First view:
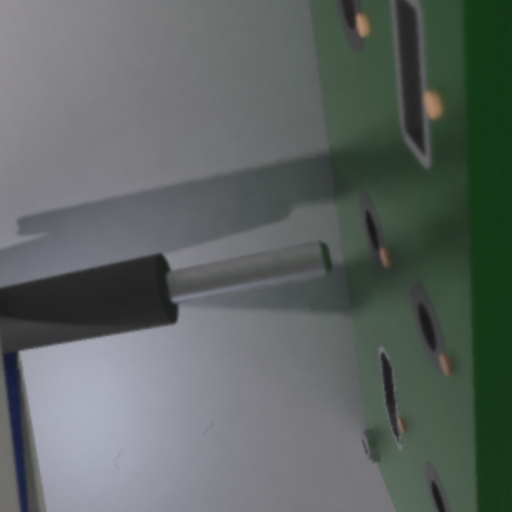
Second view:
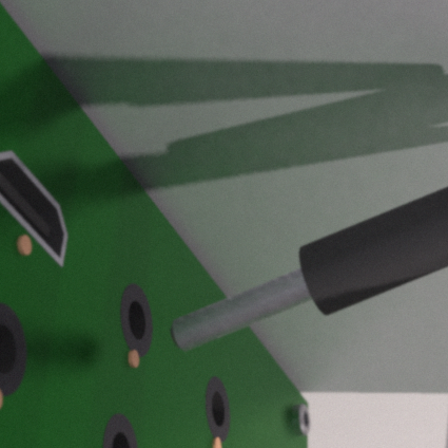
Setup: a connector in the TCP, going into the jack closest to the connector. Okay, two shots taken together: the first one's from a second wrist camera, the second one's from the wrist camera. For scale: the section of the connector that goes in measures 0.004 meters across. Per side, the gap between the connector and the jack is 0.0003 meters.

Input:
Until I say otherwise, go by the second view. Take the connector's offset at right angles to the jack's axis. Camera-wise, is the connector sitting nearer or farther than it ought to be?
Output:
nearer
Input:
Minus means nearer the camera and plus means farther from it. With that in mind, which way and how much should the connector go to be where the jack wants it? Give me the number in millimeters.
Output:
+2 mm
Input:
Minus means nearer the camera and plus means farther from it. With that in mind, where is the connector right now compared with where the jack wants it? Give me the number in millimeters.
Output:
-2 mm
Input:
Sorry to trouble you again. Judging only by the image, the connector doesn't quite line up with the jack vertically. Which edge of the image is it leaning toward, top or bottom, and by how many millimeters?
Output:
Bottom, 3 mm
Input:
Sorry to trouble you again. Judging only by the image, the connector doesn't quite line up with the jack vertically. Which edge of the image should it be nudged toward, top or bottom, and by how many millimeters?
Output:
Top, 3 mm
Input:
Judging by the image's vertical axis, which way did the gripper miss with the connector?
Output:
Down
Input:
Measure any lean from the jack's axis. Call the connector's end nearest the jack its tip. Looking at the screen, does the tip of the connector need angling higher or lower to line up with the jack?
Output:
Higher
